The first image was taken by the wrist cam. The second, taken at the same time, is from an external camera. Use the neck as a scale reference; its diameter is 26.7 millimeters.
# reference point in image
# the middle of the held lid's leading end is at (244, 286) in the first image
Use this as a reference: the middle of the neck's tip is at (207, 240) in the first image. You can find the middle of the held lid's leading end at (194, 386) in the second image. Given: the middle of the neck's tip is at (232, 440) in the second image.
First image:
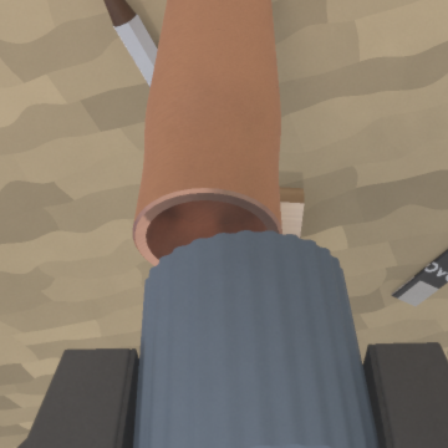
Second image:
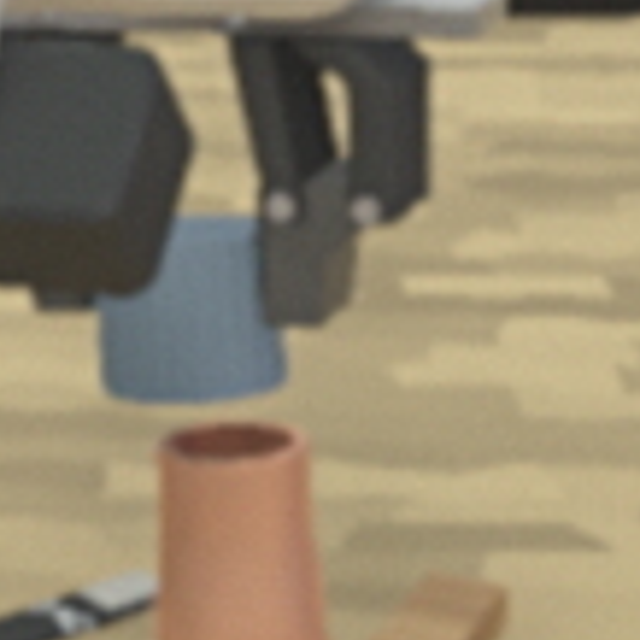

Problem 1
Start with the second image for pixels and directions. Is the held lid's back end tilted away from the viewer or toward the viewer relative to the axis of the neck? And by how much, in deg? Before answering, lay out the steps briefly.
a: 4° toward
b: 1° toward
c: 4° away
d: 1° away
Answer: If it were straight, the held lid would be seen about 74° from end-on
It's seen about 78° from end-on
Its back end leans 78 - 74 = 4° away from the viewer, so its leading end points toward the viewer
=> c

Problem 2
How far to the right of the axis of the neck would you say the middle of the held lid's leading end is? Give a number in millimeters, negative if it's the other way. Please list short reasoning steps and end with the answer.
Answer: Leading end at (194, 386), neck at (232, 440)
Gap along the axis ≈ 9.6 mm
Pushed straight on, it lands at (197, 438)
Its miss has a component of 35.3 px to the left
Scale that way ≈ 5.75 px/mm
Offset = 35.3 / 5.75 = 6.1 mm
=> -6.1

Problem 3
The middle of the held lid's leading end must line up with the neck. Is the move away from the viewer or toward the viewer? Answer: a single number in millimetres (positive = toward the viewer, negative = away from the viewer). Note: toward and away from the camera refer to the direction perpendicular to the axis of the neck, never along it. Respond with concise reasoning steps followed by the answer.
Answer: The second image: leading end at (194, 386), neck at (232, 440)
The first image: leading end at (244, 286), neck at (207, 240)
Let g be the gap along the axis, d the offset away from the second image's camera, and s the offset to the right in the second image
s ≈ -6.1 mm
In the second image it looks 9.8 mm out along the axis: 0.96 g + 0.29 d = 9.8
In the first image it looks 6.5 mm across the axis (right is positive): 0.44 d - 0.9 s = 6.5
Solving: g = 9.5 mm, d = 2.3 mm
=> 2.3

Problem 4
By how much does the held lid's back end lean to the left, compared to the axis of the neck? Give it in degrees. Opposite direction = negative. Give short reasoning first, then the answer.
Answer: Leading end at (194, 386)
20 mm back along its center line: (186, 273)
If it were straight, that would be at (189, 275)
The difference has a component of 3.1 px to the left
At about 5.77 px/mm, that's 3.1 / 5.77 = 0.5 mm
Its back end leans asin(0.5 / 20) = 1° that way, so its leading end points to the right
=> 1

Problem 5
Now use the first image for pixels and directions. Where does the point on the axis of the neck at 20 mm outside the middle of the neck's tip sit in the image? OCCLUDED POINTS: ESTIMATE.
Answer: (202, 348)

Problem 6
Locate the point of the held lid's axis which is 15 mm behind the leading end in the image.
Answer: (251, 380)

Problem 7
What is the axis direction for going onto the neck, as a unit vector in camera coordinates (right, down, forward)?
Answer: [-0.01, -0.68, 0.74]

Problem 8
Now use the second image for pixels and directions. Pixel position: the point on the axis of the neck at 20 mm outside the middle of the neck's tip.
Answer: (227, 330)

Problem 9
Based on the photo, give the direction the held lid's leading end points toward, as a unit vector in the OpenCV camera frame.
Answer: [0.09, 0.99, 0.10]

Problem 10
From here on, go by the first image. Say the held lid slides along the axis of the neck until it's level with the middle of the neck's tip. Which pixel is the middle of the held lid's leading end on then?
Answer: (244, 239)
